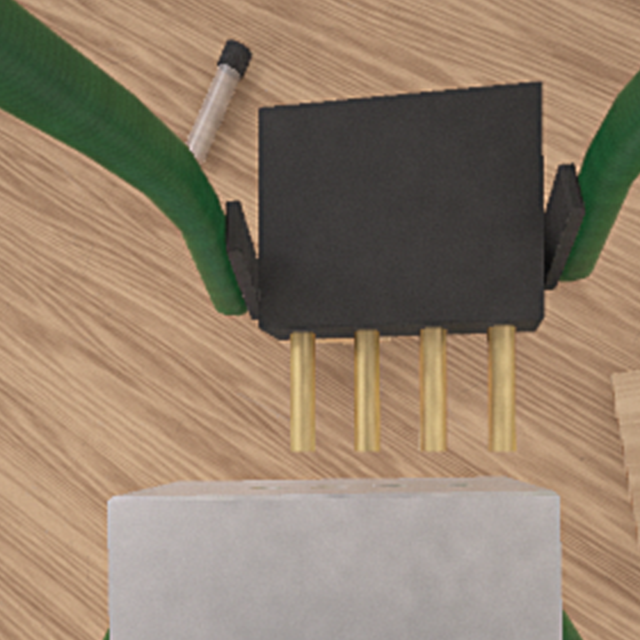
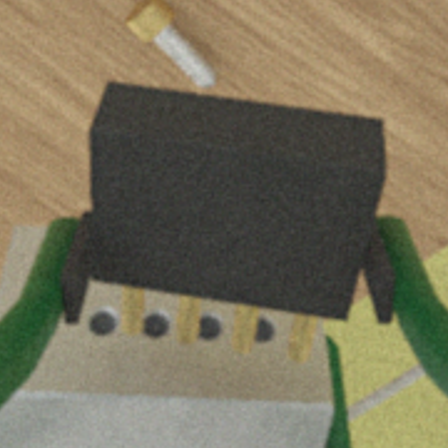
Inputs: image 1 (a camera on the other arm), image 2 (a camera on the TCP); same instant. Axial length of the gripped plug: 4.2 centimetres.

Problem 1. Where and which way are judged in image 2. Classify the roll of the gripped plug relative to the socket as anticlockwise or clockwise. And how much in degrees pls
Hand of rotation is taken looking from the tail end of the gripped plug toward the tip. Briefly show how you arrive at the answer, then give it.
Across its tip, its midline runs from (123, 324) to (307, 354)
Matched to the socket, that would run from (121, 334) to (307, 344)
So it's rolled about 7° clockwise
So: 7° clockwise
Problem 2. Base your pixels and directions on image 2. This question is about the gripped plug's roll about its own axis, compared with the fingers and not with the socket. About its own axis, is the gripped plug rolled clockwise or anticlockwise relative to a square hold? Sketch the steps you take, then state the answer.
Across its tip, its midline runs from (123, 324) to (307, 354)
Square in the fingers, that would run from (121, 334) to (307, 344)
So it's rolled about 7° clockwise
So: clockwise
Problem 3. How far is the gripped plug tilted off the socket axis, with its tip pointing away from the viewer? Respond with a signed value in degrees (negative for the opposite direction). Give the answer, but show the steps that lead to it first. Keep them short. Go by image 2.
If it were straight, the gripped plug would be seen about 33° from end-on
It's seen about 34° from end-on
Its tail end leans 34 - 33 = 1° away from the viewer, so its tip points toward the viewer
So: -1
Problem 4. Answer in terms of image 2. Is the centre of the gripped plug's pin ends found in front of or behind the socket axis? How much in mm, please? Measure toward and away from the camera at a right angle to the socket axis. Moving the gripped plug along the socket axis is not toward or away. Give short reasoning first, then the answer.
Image 2: tip at (214, 339), socket at (181, 324)
Image 1: tip at (399, 451), socket at (361, 486)
Let g be the gap along the axis, d the offset away from image 2's camera, and s the offset to the right in image 2
s ≈ 5.0 mm
In image 2 it looks -1.8 mm out along the axis: 0.55 g + 0.83 d - 0.03 s = -1.8
In image 1 it looks 4.2 mm out along the axis: 1.0 g + 0.07 d = 4.2
Solving: g = 4.6 mm, d = -5.0 mm
So: 5.0 mm in front
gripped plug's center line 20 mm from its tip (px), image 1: (399, 286)
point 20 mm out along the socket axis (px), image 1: (358, 330)
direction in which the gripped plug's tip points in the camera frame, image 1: [0.00, 1.00, -0.02]
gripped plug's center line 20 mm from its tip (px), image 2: (225, 247)
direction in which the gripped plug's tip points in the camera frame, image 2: [-0.06, 0.82, 0.57]
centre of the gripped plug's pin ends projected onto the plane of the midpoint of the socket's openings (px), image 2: (212, 357)
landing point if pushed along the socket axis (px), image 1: (400, 488)
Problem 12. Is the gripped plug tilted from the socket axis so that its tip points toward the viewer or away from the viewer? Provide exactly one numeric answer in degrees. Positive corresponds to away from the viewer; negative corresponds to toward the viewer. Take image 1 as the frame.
-1
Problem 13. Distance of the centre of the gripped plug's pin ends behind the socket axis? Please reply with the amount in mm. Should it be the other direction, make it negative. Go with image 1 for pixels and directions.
-5.1
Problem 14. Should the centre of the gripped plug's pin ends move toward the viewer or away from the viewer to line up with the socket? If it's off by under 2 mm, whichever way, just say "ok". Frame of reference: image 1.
away
